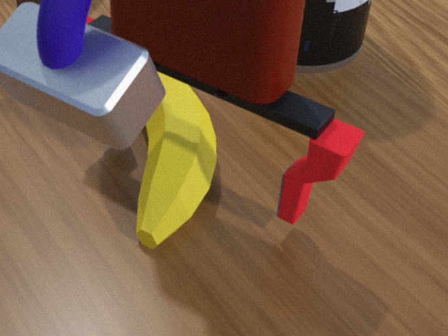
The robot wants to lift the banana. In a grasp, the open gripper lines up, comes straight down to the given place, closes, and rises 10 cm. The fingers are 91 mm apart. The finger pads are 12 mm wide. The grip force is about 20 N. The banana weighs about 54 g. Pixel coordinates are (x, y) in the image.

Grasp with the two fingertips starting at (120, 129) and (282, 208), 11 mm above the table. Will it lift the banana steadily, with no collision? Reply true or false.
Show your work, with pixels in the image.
Way in: clear.
The fingers overlap it by 17 mm from their tips.
Width at the pads: 41 mm
Once gripped, the pads press on it head-on.
Weight: about 54 g
Center of mass: (173, 140), 11 mm horizontally from the middle of where it's gripped
The pads can hold that.
Answer: true
